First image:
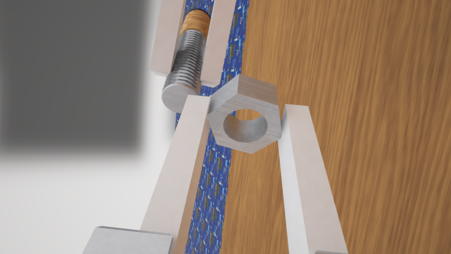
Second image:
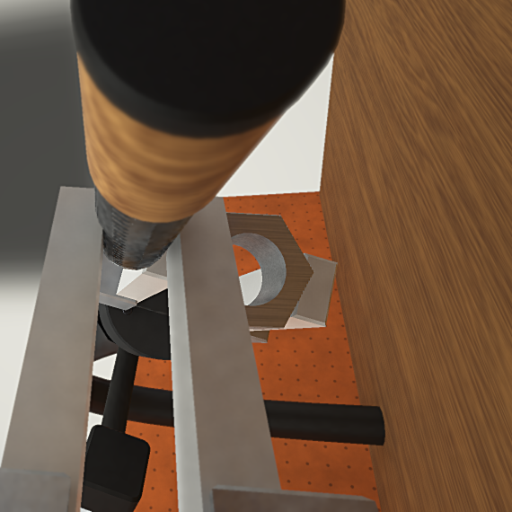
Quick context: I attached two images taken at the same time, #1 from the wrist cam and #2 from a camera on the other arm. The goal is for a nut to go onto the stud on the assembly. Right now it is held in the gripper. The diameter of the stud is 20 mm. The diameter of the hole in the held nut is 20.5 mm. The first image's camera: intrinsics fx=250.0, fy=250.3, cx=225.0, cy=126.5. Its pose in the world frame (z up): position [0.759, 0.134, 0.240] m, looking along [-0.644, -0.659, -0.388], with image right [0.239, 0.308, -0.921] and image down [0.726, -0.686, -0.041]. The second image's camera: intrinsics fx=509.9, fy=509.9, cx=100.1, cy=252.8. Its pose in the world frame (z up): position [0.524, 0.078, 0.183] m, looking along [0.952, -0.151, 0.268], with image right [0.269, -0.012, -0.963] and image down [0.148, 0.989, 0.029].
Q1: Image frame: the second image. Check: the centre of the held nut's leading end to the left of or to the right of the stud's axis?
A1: Right
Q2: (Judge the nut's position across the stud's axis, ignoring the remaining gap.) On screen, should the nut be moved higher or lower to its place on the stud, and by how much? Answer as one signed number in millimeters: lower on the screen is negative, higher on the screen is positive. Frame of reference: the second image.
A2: +9.2 mm
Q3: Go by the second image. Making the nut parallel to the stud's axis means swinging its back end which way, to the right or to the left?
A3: Right
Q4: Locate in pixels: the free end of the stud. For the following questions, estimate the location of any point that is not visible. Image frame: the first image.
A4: (180,99)
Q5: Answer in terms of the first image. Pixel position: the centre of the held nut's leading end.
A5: (246,105)
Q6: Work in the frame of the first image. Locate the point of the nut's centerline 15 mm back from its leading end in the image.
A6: (245,123)
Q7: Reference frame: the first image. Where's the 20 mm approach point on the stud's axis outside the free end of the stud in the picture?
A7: (173,126)
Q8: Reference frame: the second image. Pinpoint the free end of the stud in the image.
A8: (132,235)
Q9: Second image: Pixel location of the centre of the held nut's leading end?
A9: (250,268)
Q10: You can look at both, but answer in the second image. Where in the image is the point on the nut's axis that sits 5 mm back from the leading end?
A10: (244,271)
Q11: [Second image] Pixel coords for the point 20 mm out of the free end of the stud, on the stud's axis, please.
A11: (129,247)
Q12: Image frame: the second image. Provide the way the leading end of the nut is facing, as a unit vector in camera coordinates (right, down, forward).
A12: [0.08, -0.17, -0.98]
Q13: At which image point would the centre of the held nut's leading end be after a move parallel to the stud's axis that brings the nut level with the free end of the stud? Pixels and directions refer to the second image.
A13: (252,268)
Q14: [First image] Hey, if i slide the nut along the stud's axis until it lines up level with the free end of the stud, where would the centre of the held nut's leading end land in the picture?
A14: (246,103)
